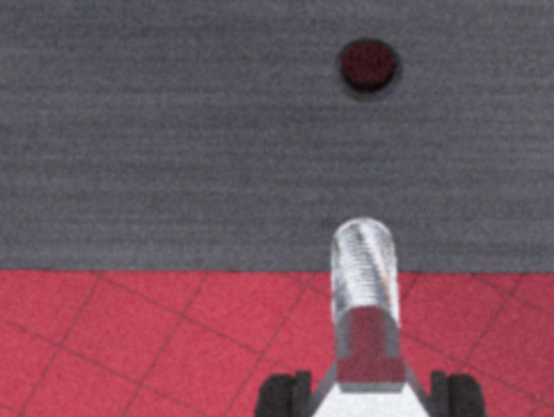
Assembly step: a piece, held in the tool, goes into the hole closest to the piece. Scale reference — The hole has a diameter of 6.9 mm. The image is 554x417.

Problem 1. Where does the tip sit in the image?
(362, 243)
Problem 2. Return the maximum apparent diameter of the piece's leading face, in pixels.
59 px
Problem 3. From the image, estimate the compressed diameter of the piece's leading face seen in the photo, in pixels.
53 px
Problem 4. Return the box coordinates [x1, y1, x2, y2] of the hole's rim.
[340, 44, 395, 96]
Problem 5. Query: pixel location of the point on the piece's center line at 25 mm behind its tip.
(368, 392)
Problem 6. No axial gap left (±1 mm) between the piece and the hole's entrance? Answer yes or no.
no
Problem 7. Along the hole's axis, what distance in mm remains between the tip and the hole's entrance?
42.2 mm
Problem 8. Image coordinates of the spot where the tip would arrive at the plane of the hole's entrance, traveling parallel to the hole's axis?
(360, 80)
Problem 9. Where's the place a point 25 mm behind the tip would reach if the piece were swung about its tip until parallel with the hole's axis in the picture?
(364, 389)
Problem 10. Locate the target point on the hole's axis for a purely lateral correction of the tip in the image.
(372, 232)
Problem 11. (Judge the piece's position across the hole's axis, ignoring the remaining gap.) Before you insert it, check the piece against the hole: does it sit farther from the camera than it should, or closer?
Farther
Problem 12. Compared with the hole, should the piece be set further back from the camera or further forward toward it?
Further forward
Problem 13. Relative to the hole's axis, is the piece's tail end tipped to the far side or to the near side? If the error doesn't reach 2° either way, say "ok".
ok
